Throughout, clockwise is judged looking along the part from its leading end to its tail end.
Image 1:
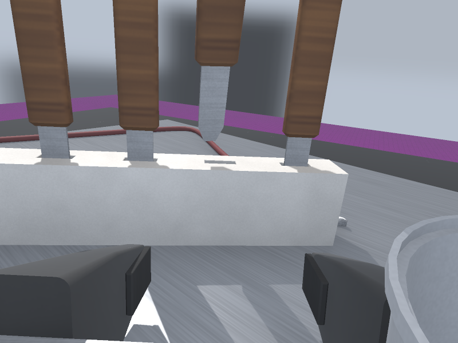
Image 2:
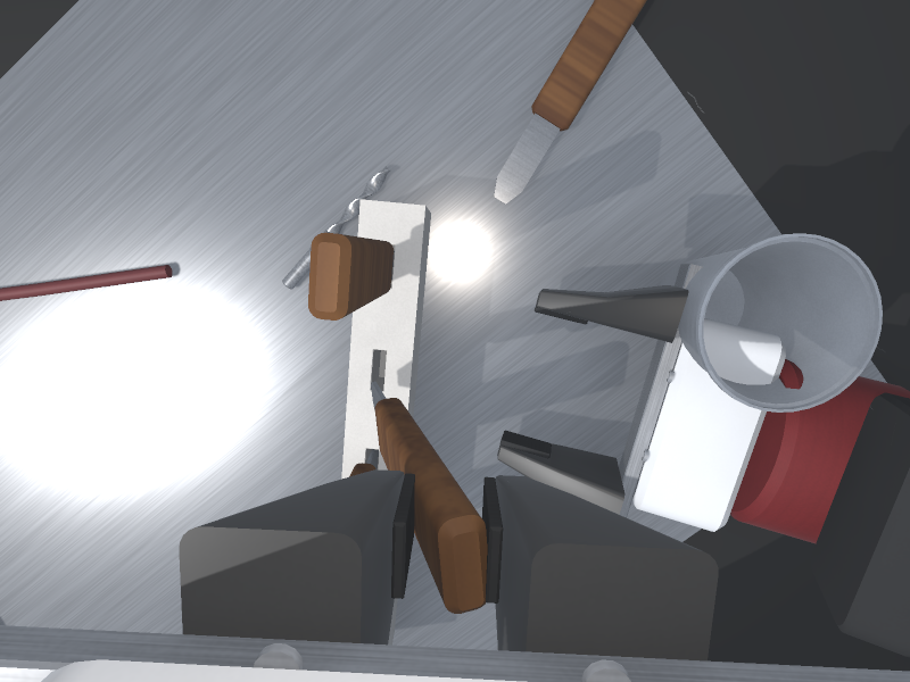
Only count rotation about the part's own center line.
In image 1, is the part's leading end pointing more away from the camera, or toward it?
away

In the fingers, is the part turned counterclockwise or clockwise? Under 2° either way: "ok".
clockwise
